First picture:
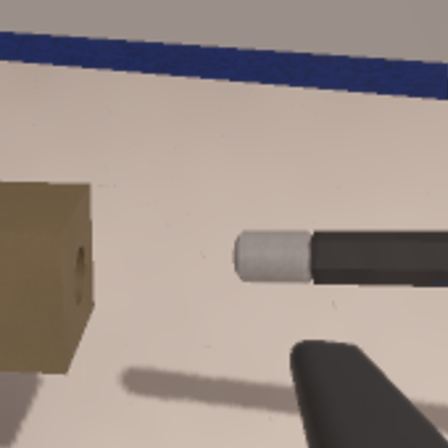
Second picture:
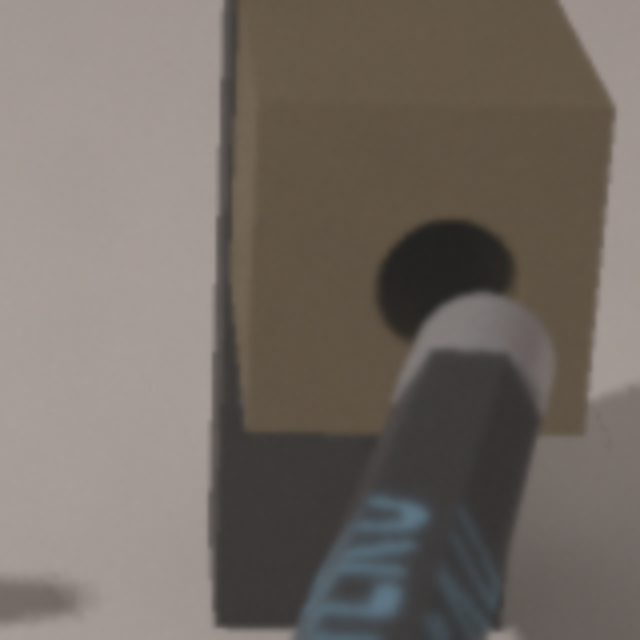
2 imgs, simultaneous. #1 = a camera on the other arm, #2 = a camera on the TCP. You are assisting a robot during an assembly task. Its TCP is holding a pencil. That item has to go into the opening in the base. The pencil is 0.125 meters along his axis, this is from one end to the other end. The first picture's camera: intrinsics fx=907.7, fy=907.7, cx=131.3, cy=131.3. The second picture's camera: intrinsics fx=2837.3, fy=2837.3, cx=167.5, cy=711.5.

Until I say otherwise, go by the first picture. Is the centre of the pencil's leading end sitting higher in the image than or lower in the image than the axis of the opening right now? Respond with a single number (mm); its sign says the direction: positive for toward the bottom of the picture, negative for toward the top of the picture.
-4
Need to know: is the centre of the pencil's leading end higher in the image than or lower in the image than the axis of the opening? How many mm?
Higher, 4 mm
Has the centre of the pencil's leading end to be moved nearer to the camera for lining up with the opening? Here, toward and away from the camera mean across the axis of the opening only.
No
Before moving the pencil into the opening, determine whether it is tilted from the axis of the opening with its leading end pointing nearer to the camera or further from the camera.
Further
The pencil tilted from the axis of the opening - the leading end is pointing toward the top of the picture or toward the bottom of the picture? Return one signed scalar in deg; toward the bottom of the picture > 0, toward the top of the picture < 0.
1
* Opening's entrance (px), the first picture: [81, 275]
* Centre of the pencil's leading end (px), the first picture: [238, 256]
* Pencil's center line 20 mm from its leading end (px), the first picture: [361, 257]
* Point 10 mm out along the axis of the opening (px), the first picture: [138, 278]
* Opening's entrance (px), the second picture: [448, 289]
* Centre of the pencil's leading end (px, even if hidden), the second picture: [484, 359]
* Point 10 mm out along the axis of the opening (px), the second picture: [463, 339]
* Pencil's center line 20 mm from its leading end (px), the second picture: [454, 448]
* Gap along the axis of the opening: 27 mm
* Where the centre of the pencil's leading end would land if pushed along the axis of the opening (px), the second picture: [441, 219]
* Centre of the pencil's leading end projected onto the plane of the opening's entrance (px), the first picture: [79, 250]
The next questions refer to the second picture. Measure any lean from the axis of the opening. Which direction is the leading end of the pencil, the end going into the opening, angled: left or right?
right
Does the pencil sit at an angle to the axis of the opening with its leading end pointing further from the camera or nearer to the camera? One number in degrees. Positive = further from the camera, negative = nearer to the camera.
10
